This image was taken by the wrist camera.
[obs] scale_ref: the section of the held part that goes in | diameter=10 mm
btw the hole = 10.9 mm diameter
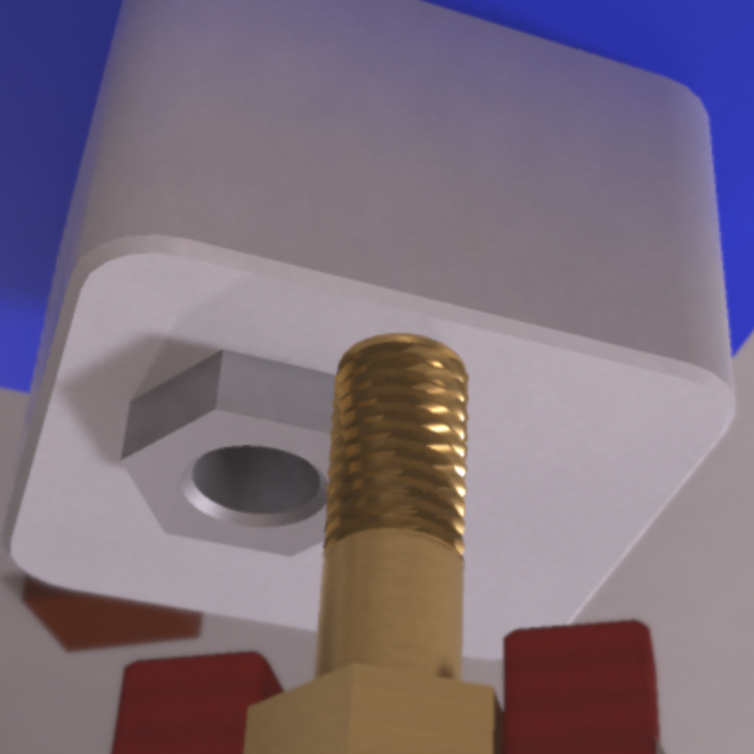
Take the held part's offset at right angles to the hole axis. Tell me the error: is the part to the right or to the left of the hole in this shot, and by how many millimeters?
To the right, 10.8 millimeters
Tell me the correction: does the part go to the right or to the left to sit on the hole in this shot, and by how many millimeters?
To the left, 10.8 millimeters
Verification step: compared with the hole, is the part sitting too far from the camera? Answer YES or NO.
NO
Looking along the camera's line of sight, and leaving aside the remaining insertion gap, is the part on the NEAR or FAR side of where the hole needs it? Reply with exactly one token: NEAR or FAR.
NEAR
